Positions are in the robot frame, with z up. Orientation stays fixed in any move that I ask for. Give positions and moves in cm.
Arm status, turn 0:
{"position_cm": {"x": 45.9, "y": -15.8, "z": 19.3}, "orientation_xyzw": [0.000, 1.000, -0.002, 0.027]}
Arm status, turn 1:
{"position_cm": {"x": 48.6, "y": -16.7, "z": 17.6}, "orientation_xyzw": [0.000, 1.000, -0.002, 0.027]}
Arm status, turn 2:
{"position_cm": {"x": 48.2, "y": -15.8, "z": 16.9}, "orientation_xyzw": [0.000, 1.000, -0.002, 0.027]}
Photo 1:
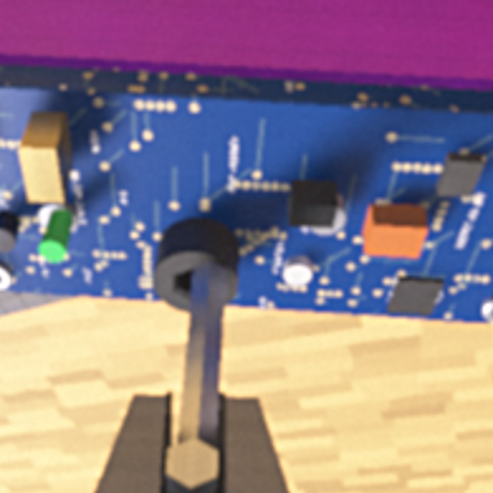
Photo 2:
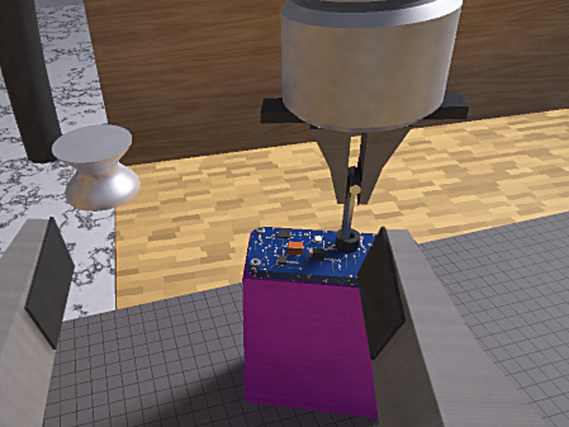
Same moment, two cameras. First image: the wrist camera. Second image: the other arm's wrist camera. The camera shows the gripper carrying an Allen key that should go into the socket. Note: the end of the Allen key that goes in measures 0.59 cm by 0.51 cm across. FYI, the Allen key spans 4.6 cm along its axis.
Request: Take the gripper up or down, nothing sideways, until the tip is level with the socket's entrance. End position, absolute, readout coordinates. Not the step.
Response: {"x": 48.2, "y": -15.8, "z": 16.9}

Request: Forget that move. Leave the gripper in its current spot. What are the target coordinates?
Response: {"x": 48.2, "y": -15.8, "z": 16.9}

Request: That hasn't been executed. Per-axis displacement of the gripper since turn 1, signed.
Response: {"x": -0.4, "y": 0.9, "z": -0.7}
